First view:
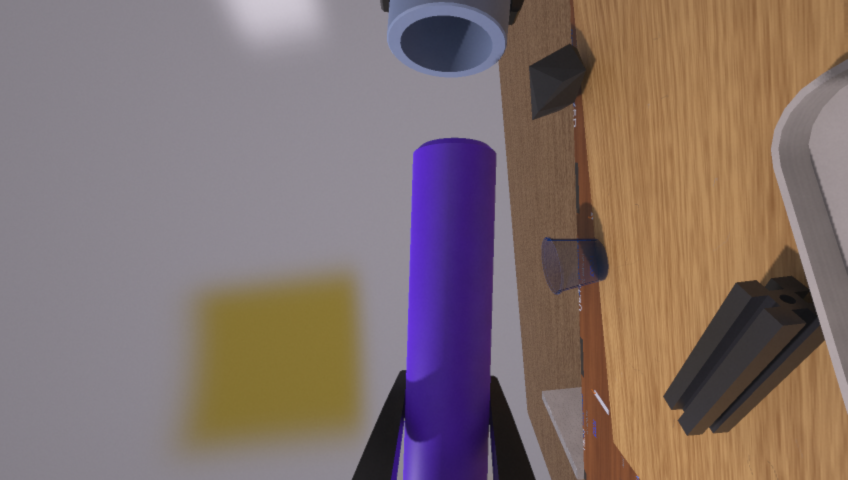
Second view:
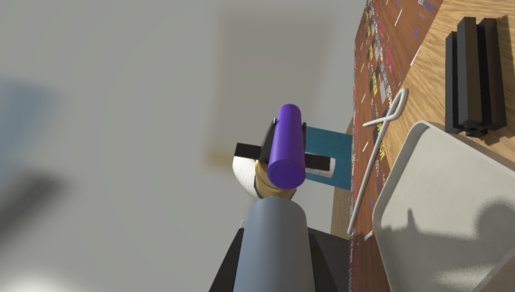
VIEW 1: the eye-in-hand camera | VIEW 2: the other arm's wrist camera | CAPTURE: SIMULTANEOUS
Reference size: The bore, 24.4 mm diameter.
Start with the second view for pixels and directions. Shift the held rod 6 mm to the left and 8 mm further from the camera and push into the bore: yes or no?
No. Swing the held rod's rear end 3° to the left, pivoting on its tip. Then make that move, and push it straight in.
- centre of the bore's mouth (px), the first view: (445, 47)
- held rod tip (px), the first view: (454, 149)
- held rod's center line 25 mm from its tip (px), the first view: (452, 234)
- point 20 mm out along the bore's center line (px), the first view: (439, 122)
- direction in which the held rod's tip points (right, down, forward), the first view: [0.03, -1.00, 0.01]
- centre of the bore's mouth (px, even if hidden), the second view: (276, 217)
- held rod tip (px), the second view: (286, 176)
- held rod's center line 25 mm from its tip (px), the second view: (287, 155)
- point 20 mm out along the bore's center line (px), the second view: (276, 191)
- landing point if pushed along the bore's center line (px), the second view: (286, 207)
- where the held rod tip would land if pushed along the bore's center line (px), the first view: (461, 66)

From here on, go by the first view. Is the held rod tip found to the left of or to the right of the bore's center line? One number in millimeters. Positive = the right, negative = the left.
5

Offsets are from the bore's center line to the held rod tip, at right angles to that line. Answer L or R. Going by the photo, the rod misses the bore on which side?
R

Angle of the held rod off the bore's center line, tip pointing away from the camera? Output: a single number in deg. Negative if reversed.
0
